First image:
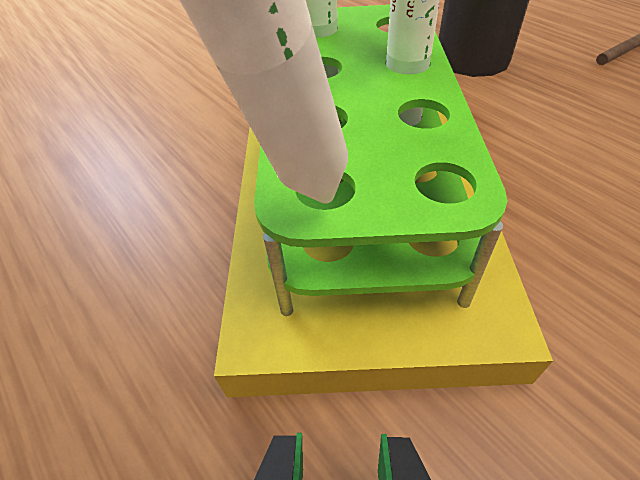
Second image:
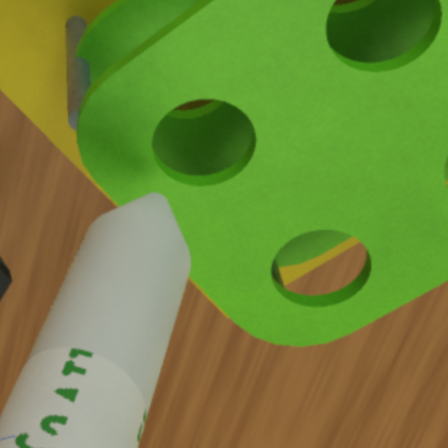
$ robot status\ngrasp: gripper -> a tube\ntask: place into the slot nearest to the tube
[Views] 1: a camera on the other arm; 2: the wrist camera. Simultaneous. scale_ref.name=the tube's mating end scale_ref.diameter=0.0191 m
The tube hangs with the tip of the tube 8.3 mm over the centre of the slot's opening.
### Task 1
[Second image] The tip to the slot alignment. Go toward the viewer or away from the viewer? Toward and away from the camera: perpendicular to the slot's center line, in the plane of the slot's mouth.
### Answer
toward

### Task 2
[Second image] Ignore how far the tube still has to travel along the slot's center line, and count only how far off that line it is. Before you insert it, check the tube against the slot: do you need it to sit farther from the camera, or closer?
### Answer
Closer

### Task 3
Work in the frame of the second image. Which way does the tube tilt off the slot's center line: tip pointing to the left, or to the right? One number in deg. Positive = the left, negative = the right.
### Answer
-16

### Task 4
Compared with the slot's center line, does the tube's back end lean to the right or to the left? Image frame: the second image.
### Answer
left
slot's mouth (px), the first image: [325, 188]
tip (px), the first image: [326, 196]
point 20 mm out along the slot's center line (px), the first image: [322, 137]
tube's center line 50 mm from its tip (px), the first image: [267, 55]
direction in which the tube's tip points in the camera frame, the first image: [0.22, 0.45, 0.86]
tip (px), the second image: [155, 203]
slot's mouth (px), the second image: [203, 143]
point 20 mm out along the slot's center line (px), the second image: [218, 202]
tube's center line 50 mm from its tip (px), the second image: [88, 380]
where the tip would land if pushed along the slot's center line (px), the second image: [152, 179]
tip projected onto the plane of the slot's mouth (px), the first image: [327, 216]
